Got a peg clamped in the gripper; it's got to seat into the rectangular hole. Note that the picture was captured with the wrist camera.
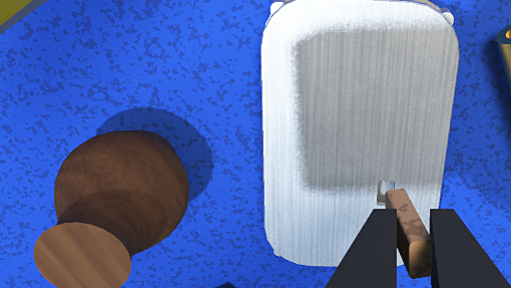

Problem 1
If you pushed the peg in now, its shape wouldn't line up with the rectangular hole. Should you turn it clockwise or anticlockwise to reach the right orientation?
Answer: Turn it clockwise.

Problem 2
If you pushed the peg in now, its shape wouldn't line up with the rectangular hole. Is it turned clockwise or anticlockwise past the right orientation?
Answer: It's turned anticlockwise past it.

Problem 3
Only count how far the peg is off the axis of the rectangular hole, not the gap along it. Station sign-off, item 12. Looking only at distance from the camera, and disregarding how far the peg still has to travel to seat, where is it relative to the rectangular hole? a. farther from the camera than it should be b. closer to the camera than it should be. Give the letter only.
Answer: b

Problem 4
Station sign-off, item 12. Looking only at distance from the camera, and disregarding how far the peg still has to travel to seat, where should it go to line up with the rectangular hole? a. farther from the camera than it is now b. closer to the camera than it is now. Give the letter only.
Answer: a

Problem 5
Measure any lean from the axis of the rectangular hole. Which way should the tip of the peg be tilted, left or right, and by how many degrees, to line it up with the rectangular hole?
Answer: Right, 9.1 degrees

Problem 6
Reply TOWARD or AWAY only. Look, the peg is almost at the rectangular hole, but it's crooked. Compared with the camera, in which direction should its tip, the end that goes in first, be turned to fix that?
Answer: TOWARD
